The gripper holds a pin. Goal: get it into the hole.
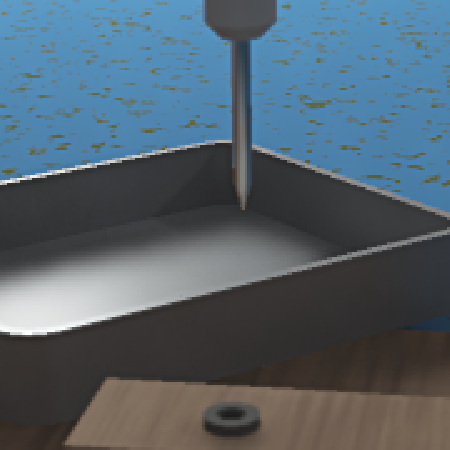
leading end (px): (243, 210)
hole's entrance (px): (231, 414)
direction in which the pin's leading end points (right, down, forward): [0.03, 0.89, 0.45]
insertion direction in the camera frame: [0.03, 0.89, 0.45]
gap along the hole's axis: 30 mm
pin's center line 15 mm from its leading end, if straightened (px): (241, 99)
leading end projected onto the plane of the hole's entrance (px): (245, 411)

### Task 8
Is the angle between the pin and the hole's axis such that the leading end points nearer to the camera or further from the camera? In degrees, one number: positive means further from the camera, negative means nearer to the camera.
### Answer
0

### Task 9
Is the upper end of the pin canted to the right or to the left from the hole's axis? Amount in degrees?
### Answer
0 degrees

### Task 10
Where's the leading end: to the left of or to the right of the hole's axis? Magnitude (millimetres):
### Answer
2 mm right

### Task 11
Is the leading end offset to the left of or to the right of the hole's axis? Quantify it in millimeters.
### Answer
2 mm right
